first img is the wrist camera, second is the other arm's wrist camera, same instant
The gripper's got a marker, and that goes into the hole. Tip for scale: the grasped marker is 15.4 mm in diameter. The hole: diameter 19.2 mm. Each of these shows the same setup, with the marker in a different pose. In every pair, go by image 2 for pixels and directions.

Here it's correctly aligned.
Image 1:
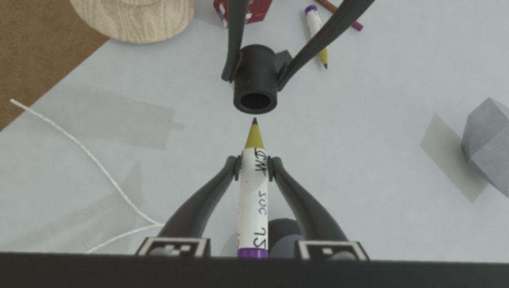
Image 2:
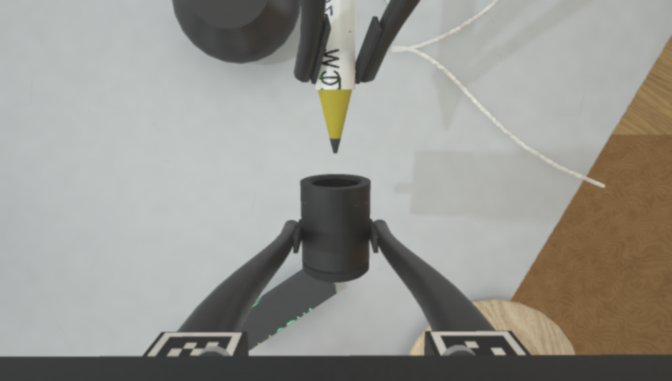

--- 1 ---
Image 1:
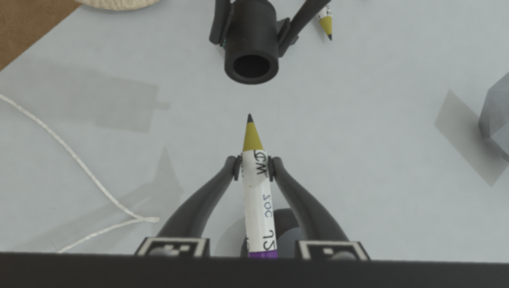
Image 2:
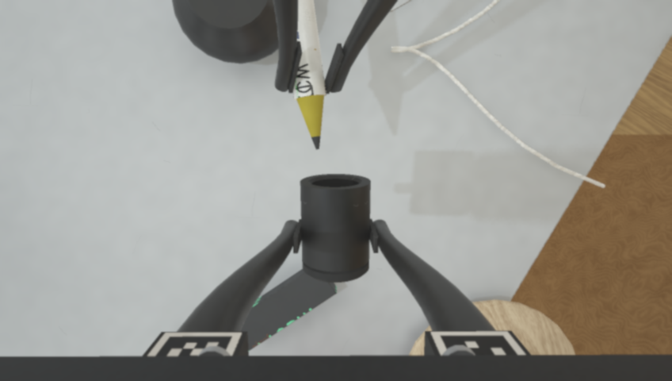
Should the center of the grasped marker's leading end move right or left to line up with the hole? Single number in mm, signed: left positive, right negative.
-7.6

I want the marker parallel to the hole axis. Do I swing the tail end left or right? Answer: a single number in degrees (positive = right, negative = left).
7.4

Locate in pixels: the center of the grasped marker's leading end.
[317, 149]

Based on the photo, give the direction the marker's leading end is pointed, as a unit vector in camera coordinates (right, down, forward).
[0.14, 0.98, 0.11]

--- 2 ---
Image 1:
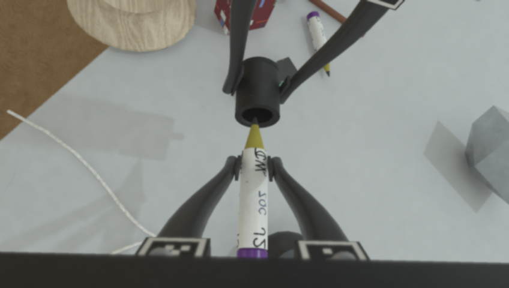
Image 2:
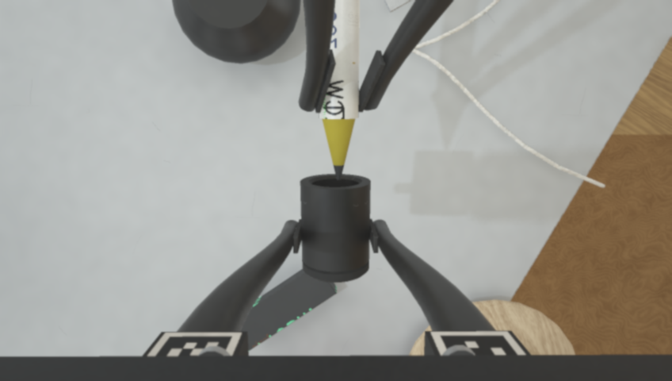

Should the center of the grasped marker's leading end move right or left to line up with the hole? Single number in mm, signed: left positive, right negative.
1.3

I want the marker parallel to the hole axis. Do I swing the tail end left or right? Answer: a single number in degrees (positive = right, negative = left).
-0.1

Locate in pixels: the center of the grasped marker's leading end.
[338, 179]

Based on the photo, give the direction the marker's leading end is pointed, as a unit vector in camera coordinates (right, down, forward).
[0.00, 0.97, 0.23]

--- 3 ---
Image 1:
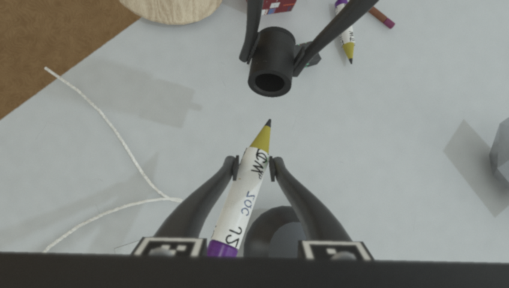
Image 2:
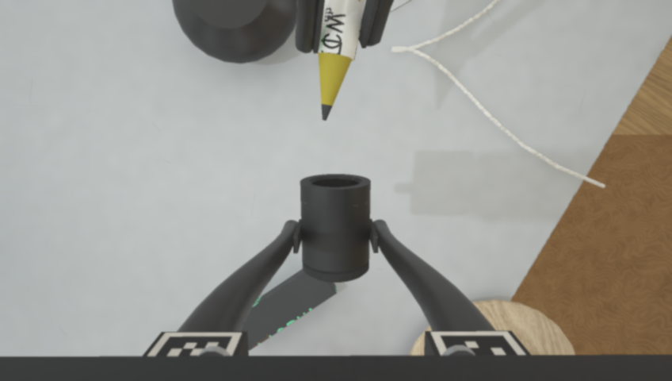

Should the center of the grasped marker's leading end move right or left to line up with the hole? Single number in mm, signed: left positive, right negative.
-4.2

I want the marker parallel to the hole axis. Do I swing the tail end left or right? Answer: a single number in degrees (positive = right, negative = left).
-10.4

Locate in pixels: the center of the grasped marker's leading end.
[324, 120]

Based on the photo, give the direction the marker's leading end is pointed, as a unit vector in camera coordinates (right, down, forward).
[-0.17, 0.97, 0.17]

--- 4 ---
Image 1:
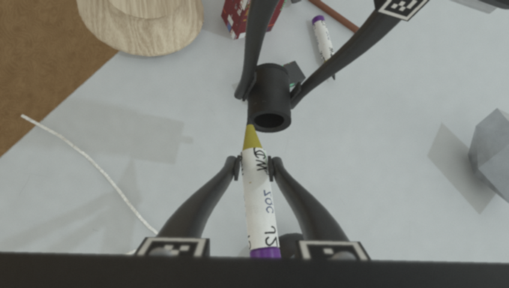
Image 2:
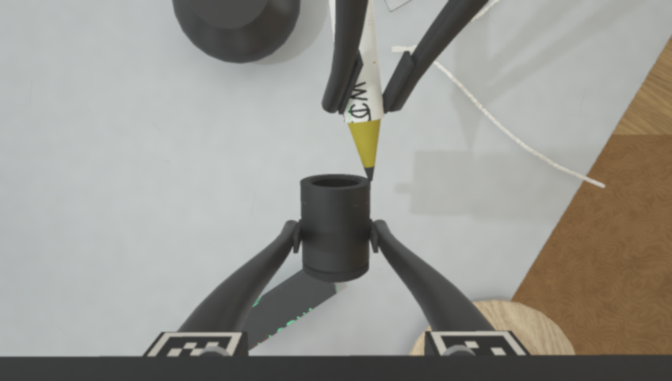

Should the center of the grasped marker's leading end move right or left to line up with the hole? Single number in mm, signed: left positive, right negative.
14.1

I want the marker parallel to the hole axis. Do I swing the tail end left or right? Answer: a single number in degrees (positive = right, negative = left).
7.0

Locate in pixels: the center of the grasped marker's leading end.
[370, 180]

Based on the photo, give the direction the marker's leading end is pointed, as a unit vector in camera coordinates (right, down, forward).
[0.13, 0.96, 0.26]

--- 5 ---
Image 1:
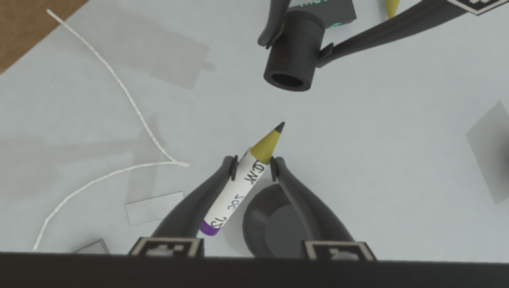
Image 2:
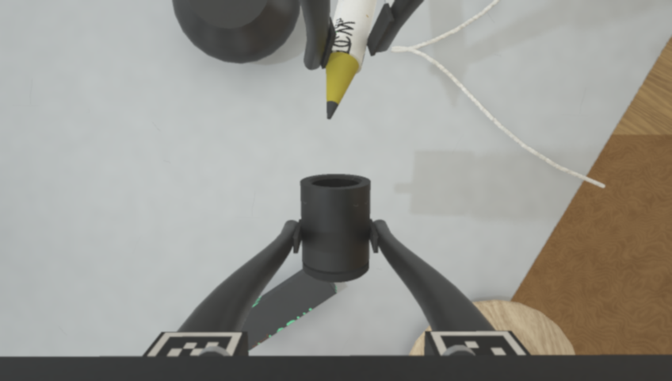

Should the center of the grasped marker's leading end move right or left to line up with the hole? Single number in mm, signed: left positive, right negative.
-2.3

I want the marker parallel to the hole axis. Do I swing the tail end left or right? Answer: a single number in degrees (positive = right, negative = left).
-12.5

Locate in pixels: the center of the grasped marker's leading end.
[328, 118]

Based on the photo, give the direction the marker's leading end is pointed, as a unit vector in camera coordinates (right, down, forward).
[-0.21, 0.92, -0.32]
